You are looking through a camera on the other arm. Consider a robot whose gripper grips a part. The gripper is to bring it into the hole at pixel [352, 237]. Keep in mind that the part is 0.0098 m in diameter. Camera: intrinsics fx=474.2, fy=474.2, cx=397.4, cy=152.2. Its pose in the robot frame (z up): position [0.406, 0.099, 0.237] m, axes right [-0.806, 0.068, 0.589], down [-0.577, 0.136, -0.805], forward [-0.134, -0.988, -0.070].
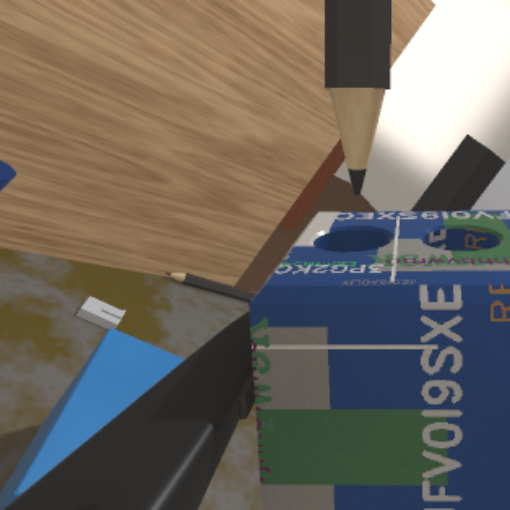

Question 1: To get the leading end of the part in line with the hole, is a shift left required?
Yes
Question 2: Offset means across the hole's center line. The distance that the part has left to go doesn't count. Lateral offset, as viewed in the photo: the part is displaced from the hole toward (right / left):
Right
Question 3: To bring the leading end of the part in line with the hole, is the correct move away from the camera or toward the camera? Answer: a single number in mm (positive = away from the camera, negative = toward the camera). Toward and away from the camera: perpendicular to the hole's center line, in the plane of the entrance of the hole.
+27
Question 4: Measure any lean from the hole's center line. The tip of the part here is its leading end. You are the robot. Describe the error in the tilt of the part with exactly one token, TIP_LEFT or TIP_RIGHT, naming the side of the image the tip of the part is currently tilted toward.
TIP_LEFT
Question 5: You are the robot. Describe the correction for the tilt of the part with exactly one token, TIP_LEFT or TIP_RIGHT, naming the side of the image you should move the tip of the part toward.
TIP_RIGHT
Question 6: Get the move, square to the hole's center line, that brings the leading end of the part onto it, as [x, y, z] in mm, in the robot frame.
[1.6, -27.1, -1.2]
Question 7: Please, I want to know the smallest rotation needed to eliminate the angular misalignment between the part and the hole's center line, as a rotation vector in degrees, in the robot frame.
[-2, 2, 1]
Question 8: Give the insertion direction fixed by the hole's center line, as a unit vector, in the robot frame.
[-0.60, 0.00, -0.80]
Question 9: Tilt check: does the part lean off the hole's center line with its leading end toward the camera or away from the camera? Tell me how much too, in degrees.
Toward, 2 degrees
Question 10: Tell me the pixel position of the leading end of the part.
(357, 194)
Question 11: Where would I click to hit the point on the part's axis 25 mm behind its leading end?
(357, 25)
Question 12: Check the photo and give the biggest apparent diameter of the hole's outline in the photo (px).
78 px
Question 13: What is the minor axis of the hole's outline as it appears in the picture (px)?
24 px
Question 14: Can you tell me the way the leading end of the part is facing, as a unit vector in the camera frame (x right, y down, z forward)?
[-0.01, 1.00, 0.10]
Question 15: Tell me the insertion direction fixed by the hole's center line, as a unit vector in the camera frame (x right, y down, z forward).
[0.02, 0.99, 0.14]
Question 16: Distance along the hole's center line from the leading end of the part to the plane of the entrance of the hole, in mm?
16 mm
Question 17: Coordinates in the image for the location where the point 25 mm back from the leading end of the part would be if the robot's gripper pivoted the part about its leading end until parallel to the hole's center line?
(352, 24)
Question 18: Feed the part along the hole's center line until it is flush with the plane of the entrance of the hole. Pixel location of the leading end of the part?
(360, 291)
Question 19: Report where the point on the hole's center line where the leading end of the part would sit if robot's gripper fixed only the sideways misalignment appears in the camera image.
(349, 165)
